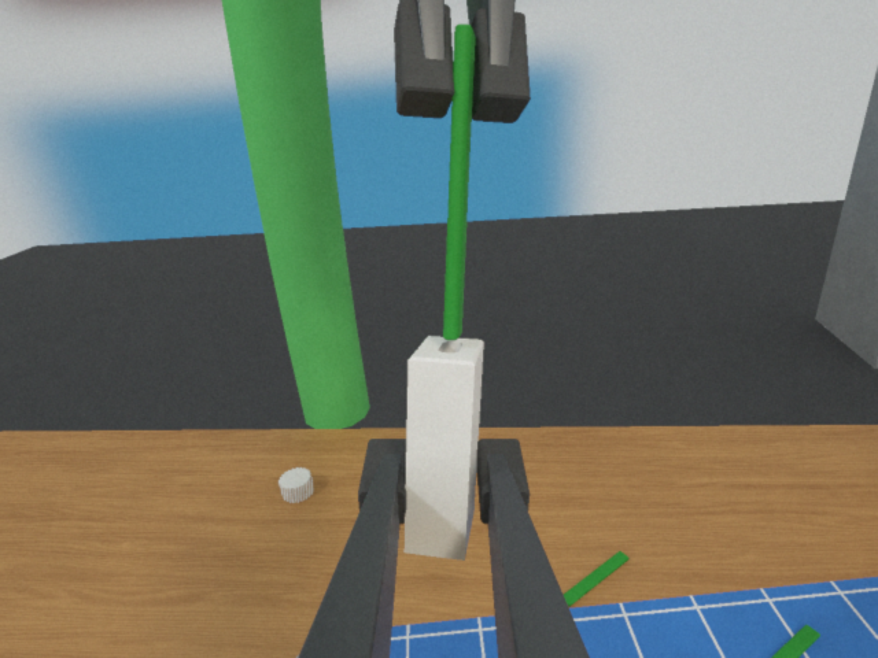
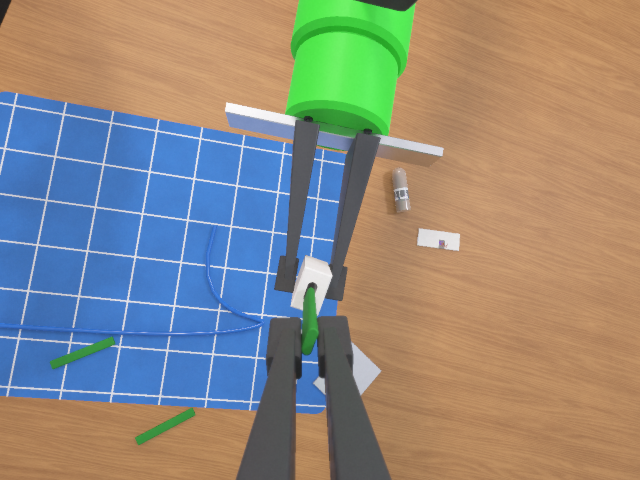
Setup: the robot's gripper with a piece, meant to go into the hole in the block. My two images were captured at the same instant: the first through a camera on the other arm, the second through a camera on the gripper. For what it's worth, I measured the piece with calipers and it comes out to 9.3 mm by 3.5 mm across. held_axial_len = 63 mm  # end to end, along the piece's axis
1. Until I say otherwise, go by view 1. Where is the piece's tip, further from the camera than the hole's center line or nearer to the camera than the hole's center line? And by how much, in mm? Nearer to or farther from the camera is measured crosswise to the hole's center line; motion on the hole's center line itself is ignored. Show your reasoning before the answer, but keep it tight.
View 1: tip at (452, 336), hole at (450, 346)
View 2: tip at (308, 296), hole at (310, 292)
Let g be the gap along the axis, d the offset away from view 1's camera, and s the offset to the right in view 1
s ≈ 0.3 mm
In view 1 it looks 2.4 mm out along the axis: 0.97 g + 0.25 d = 2.4
In view 2 it looks 1.9 mm out along the axis: 0.21 g + 0.95 d - 0.23 s = 1.9
Solving: g = 2.1 mm, d = 1.6 mm
Final answer: Further, 1.6 mm

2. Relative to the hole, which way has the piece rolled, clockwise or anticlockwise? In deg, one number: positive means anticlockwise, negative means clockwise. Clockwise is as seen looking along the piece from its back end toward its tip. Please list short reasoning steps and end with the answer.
Across its tip, its midline runs from (445, 335) to (460, 337)
Matched to the hole, that would run from (445, 335) to (460, 337)
So it's rolled about 0°
Final answer: 0

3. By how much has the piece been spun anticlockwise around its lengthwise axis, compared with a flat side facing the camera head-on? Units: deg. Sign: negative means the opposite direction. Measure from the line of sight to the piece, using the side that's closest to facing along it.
-8

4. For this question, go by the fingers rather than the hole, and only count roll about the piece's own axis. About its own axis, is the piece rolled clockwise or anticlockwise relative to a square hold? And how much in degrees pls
Clockwise, 21 degrees
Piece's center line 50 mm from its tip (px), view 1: (462, 101)
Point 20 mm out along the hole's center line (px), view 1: (454, 258)
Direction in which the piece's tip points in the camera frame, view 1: [-0.04, 0.97, 0.24]
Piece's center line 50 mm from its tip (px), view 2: (309, 329)
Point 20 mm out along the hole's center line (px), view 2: (310, 302)
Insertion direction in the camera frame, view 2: [-0.04, -0.10, 0.99]
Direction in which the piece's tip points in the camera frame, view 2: [-0.04, -0.10, 0.99]
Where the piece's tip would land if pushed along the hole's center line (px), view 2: (308, 295)
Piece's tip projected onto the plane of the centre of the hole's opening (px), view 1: (452, 345)
